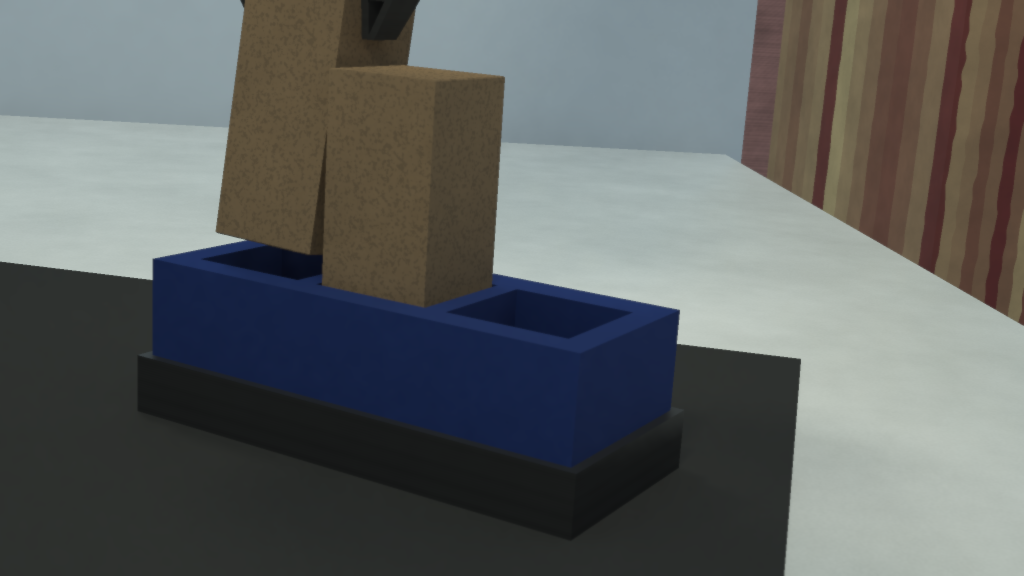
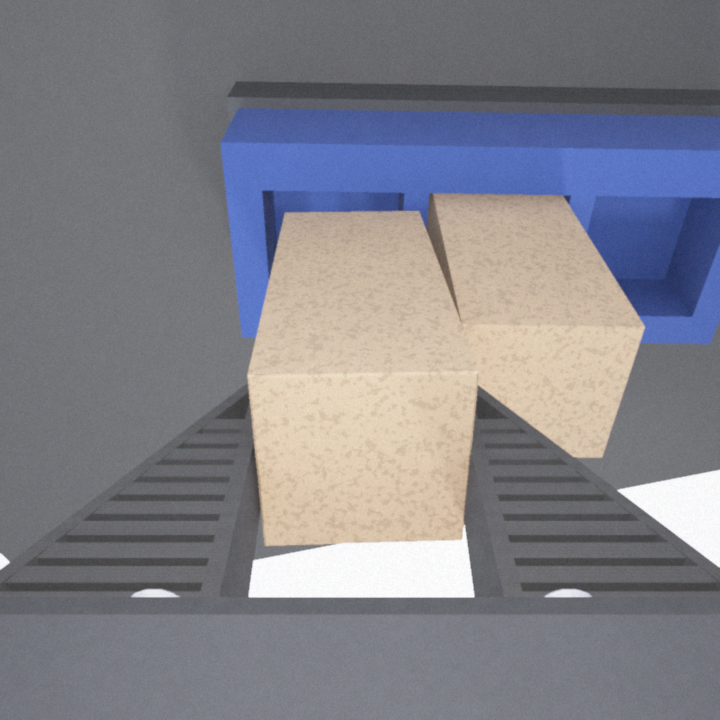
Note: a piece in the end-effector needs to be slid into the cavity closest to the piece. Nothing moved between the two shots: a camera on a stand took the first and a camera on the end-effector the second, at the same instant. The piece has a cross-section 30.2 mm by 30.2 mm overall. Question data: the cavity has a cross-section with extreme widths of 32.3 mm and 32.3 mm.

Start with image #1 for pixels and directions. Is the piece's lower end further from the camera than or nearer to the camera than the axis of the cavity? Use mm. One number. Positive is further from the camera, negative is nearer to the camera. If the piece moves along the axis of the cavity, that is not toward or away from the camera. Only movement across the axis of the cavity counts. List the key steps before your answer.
Image #1: tip at (299, 243), cavity at (289, 260)
Image #2: tip at (352, 273), cavity at (333, 255)
Let g be the gap along the axis, d the offset away from image #1's camera, and s the offset to the right in image #1
s ≈ 2.4 mm
In image #1 it looks 4.4 mm out along the axis: 0.98 g + 0.22 d = 4.4
In image #2 it looks 4.0 mm out along the axis: 0.47 g - 0.64 d - 0.61 s = 4.0
Solving: g = 5.5 mm, d = -4.5 mm
So: -4.5
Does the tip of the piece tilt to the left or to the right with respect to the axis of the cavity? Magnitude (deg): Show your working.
Tip at (299, 243)
50 mm back along its center line: (325, 48)
If it were straight, that would be at (305, 46)
The difference has a component of 21.1 px to the right
At about 4.03 px/mm, that's 21.1 / 4.03 = 5.2 mm
Its back end leans asin(5.2 / 50) = 6° that way, so its tip points to the left
So: 6° left
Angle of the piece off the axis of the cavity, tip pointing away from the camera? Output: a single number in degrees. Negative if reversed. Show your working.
If it were straight, the piece would be seen about 78° from end-on
It's seen about 83° from end-on
Its back end leans 83 - 78 = 5° further from the camera, so its tip points nearer to the camera
So: -5
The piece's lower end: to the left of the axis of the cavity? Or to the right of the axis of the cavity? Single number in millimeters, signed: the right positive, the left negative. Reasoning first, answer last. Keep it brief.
Tip at (299, 243), cavity at (289, 260)
Gap along the axis ≈ 5.5 mm
Pushed straight in, it lands at (298, 263)
Its miss has a component of 9.2 px to the right
Scale that way ≈ 3.89 px/mm
Offset = 9.2 / 3.89 = 2.4 mm
So: 2.4
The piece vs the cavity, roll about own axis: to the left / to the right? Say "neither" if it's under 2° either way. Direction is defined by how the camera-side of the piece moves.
neither
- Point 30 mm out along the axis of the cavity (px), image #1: (292, 145)
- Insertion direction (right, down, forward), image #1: [-0.06, 0.97, 0.23]
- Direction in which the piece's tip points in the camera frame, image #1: [-0.16, 0.98, 0.13]
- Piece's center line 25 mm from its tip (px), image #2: (355, 320)
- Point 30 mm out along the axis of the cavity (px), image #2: (328, 324)
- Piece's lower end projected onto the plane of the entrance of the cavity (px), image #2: (352, 262)
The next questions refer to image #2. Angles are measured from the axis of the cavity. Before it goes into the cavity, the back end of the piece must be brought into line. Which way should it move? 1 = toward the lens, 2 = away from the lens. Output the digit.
2
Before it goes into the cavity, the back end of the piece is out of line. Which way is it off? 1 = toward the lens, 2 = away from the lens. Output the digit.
1
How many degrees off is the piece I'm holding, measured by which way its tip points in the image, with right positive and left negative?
-2°
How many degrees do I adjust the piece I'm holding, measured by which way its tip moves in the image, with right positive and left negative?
2°
